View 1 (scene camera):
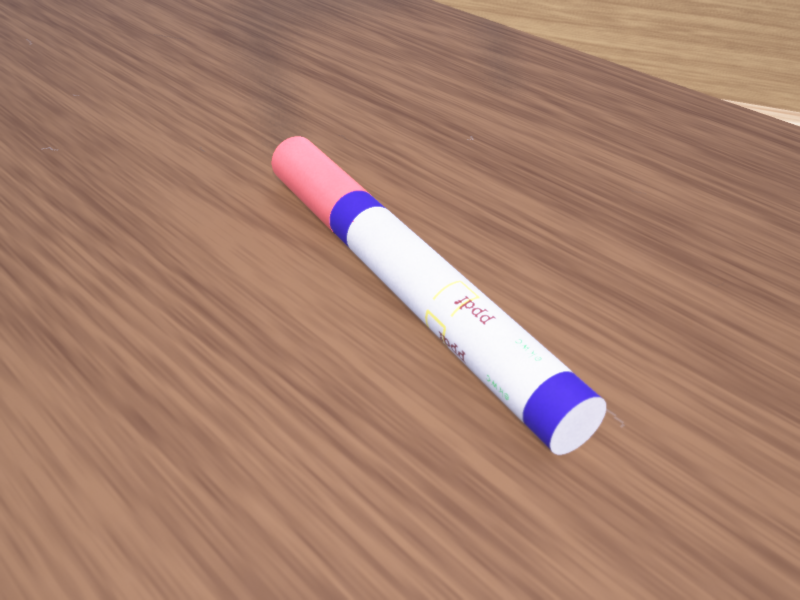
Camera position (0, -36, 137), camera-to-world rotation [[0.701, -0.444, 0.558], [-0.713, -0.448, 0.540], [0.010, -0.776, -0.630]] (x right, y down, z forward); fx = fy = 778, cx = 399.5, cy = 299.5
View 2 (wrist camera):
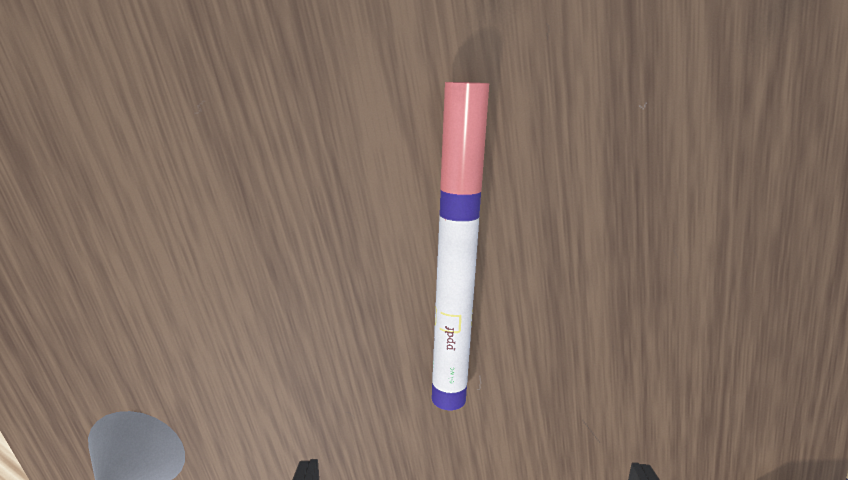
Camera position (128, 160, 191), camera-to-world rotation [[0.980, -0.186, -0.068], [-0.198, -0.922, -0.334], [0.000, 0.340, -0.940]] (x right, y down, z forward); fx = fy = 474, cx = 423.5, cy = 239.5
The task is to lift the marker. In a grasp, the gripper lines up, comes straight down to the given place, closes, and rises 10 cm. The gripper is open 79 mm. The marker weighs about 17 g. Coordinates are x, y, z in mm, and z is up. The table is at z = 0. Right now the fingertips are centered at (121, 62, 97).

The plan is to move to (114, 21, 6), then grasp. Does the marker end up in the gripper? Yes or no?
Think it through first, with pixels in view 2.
Open fingertips: (369, 384) and (538, 386)
Their height above the table: 6 mm
Way in: clear.
The fingers overlap it by 10 mm from their tips.
Width at the pads: 15 mm
Once gripped, the pads press on it head-on.
Weight: about 17 g
Center of mass: (456, 259), 65 mm horizontally from the middle of where it's gripped
The pads can hold that.
Answer: Yes

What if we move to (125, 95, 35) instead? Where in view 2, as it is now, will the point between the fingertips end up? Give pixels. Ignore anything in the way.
(452, 260)

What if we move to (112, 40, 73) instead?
(450, 468)
